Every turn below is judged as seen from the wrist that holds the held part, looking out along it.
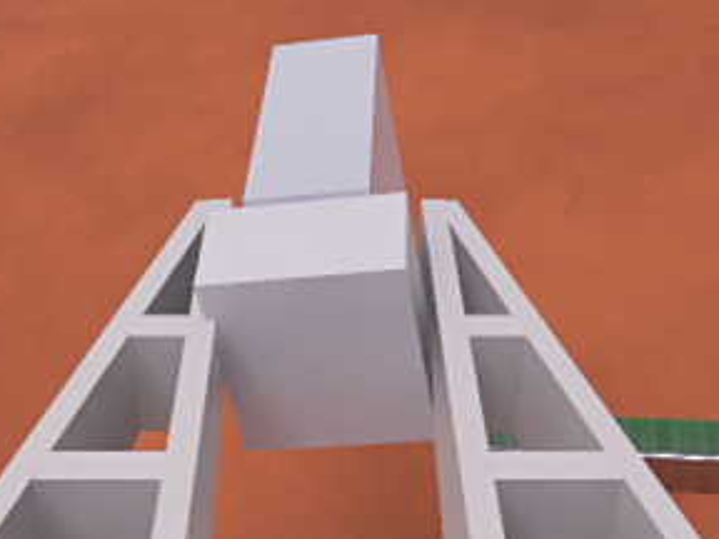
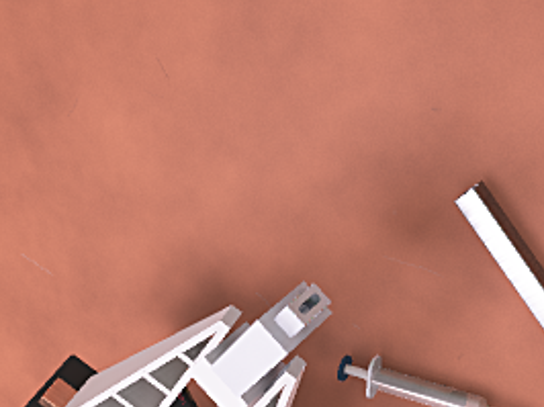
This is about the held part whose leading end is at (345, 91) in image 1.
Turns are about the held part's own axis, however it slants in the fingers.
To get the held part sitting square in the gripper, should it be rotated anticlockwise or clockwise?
clockwise
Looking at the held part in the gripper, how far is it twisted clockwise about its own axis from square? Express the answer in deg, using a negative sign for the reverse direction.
-10
